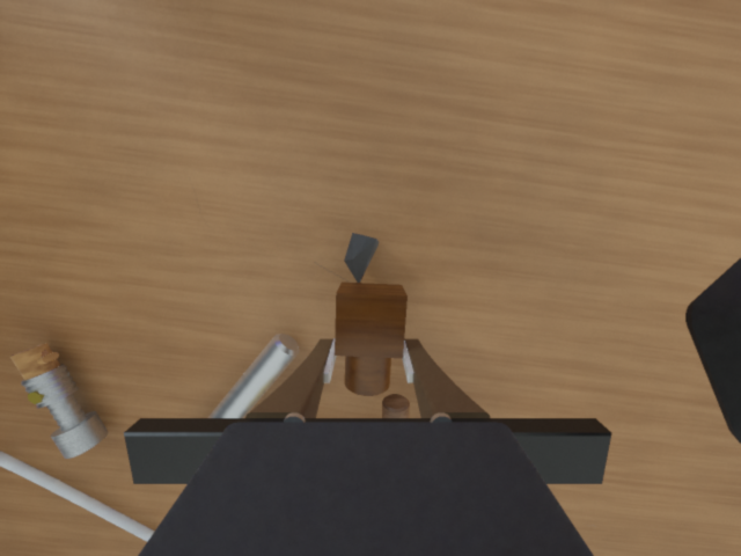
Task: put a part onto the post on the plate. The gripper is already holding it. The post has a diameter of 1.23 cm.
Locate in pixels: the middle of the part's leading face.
(367, 383)
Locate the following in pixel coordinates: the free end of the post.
(395, 401)
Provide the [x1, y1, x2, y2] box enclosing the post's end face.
[384, 393, 407, 408]
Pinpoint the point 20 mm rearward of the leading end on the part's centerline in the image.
(369, 341)
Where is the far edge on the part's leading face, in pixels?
(368, 371)
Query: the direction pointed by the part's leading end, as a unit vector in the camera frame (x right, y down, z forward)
[-0.05, 0.98, 0.19]
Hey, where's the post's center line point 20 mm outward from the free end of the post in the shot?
(396, 359)
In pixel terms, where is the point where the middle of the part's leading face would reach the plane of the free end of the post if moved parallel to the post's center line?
(367, 394)
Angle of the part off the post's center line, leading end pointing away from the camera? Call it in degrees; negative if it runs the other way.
-2
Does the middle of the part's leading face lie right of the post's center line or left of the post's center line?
left
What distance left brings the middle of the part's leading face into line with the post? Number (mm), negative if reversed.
-12.9
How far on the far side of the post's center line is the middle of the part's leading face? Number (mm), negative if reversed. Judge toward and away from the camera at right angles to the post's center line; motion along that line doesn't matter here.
4.5
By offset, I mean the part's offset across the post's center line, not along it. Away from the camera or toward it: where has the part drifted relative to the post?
Away from it
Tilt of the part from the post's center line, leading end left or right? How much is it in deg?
3° left
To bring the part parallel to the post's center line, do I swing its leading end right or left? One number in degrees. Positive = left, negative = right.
-3
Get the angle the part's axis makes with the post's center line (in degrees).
3
